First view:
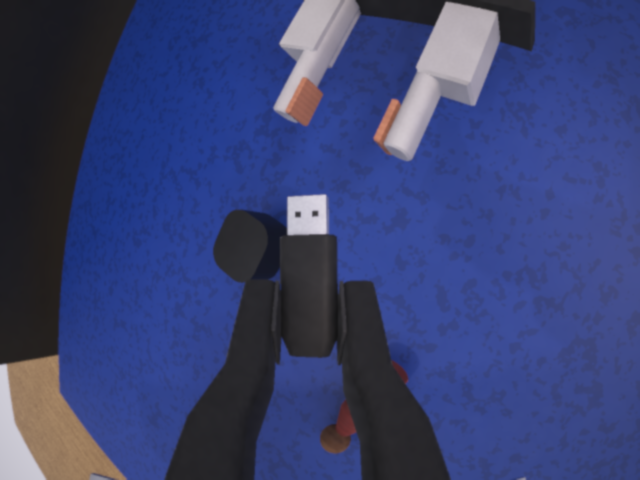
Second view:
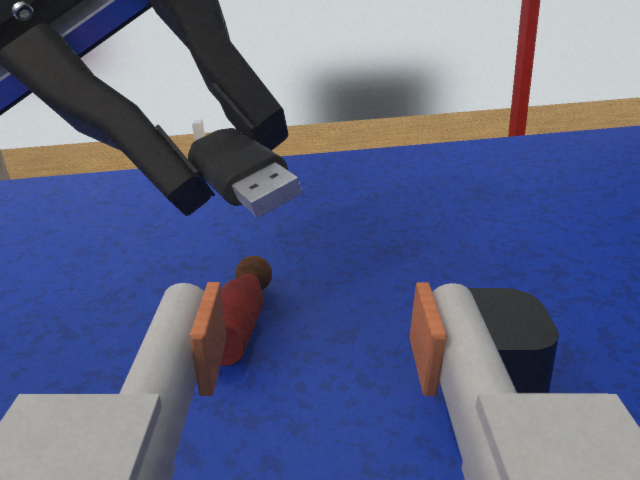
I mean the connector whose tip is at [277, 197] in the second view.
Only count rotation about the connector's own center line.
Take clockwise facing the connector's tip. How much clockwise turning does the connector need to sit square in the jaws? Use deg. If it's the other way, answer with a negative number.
-12
